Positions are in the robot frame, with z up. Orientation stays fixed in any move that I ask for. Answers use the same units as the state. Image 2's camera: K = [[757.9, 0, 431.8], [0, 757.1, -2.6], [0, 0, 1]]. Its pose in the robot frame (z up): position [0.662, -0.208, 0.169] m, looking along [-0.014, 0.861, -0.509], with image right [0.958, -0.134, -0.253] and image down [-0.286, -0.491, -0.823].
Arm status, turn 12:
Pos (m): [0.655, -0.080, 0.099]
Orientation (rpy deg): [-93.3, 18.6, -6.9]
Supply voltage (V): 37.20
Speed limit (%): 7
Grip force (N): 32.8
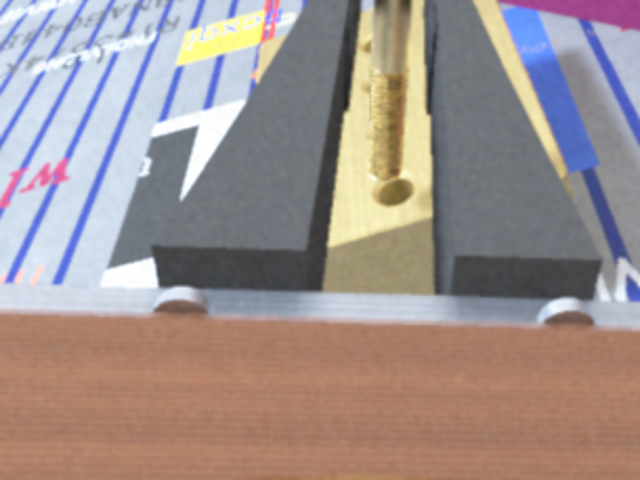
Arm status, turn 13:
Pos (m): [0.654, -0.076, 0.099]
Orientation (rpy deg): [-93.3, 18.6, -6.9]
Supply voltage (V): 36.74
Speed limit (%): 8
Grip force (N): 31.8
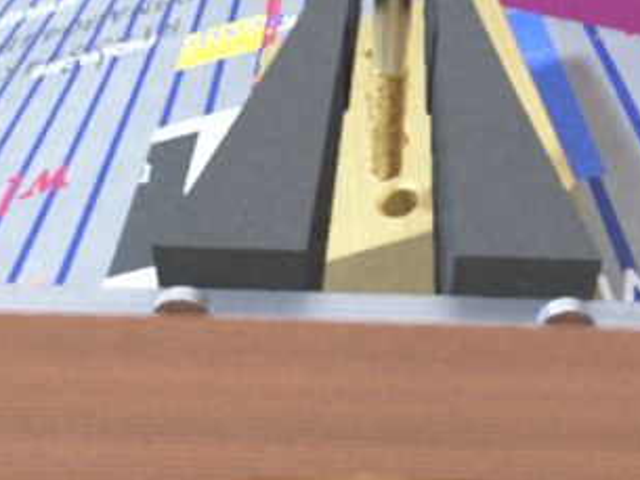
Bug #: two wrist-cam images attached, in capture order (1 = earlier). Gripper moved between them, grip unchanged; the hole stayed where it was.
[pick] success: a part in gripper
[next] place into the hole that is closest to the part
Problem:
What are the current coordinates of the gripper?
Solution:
[0.654, -0.076, 0.099]
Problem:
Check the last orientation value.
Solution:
[-93.3, 18.6, -6.9]
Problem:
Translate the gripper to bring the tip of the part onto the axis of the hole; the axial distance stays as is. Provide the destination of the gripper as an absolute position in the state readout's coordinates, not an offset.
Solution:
[0.654, -0.074, 0.099]
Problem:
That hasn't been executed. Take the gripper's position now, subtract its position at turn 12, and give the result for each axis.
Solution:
[-0.001, 0.004, 0.000]
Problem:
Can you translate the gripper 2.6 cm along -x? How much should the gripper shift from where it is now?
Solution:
[-0.026, 0.000, 0.000]
